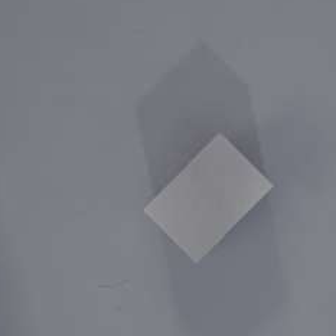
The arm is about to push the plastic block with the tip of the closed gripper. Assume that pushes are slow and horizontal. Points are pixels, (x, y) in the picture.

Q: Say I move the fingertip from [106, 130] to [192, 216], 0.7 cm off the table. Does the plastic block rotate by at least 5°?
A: Yes.
